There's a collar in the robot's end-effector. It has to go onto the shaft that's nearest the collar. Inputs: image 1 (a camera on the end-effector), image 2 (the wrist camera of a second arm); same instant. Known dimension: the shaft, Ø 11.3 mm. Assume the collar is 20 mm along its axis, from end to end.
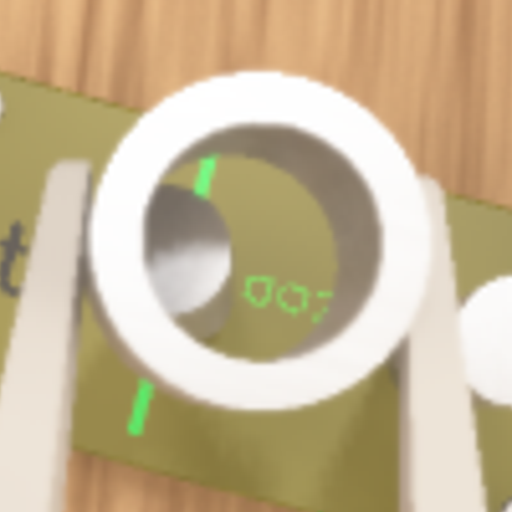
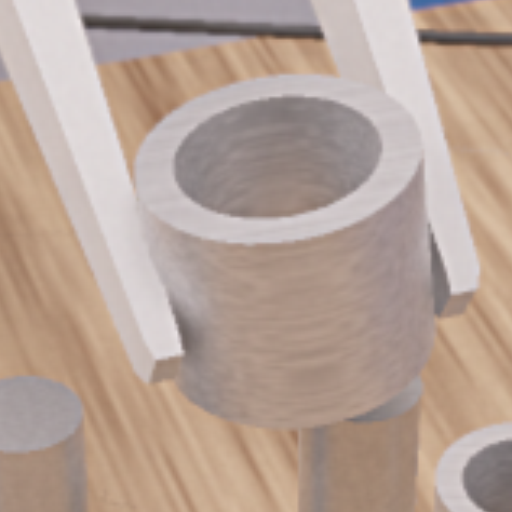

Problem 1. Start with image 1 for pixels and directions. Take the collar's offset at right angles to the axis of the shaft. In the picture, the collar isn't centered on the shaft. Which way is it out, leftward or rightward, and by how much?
Rightward, 6 mm
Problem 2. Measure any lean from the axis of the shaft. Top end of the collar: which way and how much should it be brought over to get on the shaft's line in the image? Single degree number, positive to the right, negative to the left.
-6.8°
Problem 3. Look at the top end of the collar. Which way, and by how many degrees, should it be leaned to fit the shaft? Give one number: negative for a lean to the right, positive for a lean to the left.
+6.8°
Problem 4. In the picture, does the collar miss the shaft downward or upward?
It misses downward in the picture.
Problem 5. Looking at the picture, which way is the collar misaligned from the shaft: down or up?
Down
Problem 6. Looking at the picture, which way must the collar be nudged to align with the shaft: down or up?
Up
